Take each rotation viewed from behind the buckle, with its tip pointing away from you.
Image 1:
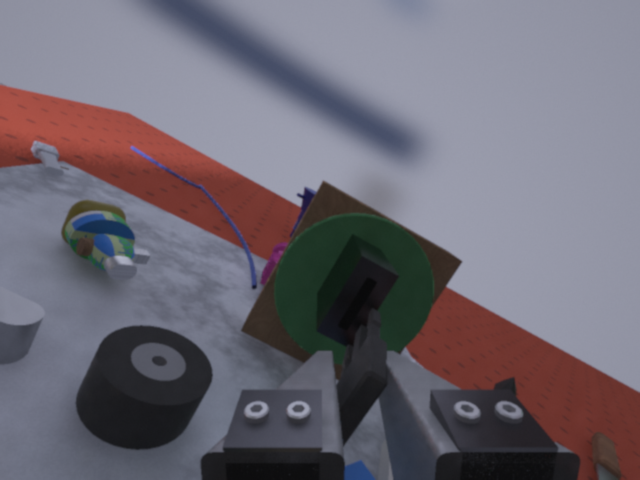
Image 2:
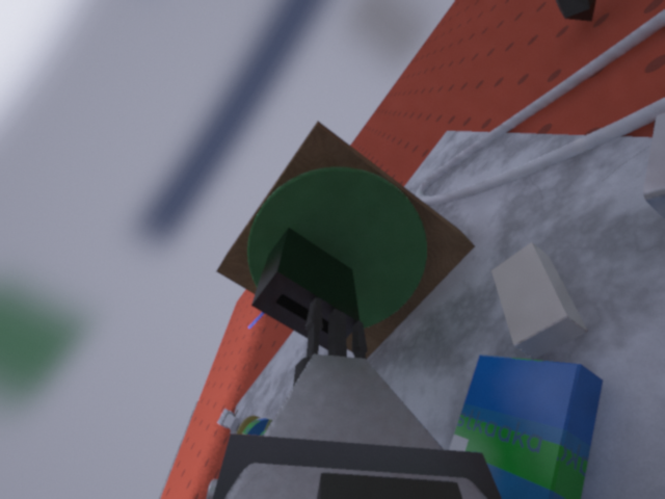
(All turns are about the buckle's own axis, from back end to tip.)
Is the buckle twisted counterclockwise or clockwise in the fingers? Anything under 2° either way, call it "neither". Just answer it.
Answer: clockwise
